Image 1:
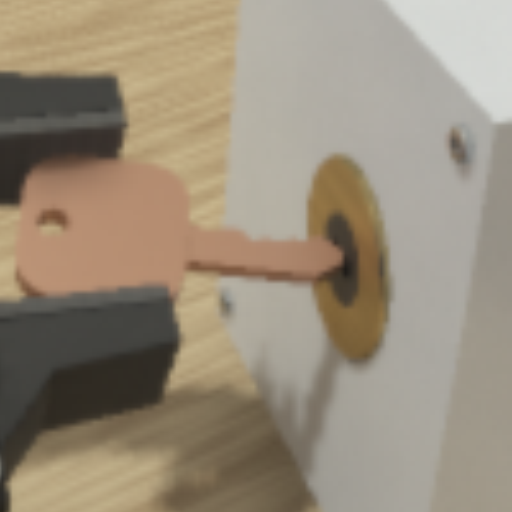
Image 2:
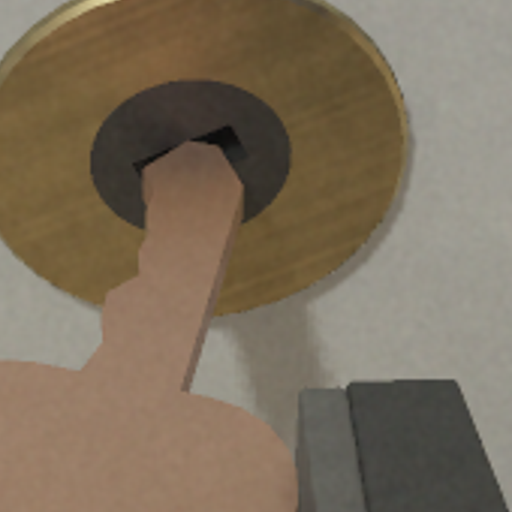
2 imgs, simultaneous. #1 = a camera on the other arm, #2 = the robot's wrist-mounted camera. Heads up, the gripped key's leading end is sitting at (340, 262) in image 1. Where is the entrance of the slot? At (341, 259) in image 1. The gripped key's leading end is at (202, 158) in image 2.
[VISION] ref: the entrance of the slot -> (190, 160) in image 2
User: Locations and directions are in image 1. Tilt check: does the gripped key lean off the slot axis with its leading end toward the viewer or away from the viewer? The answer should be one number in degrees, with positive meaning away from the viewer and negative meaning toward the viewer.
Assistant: -11.5
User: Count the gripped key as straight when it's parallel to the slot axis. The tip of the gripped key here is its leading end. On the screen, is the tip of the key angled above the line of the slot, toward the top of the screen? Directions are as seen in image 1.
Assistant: No
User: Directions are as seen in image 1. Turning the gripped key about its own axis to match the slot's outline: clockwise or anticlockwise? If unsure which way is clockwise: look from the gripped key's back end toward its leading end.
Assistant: anticlockwise
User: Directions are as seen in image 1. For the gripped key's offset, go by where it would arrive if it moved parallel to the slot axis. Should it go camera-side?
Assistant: No.
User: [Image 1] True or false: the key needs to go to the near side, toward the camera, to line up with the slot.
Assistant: False
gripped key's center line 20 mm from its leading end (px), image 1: (181, 244)
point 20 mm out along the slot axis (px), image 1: (189, 277)
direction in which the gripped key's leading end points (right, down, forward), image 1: [0.99, 0.12, -0.01]
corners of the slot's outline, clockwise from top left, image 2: (131, 163), (230, 123), (249, 156), (151, 195)
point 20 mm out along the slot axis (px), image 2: (218, 403)
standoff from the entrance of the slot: 0 mm
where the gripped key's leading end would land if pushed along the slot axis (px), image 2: (202, 153)
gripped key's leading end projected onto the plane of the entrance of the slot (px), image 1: (343, 261)
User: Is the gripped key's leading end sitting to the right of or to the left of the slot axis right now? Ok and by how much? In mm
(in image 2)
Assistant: 1 mm right
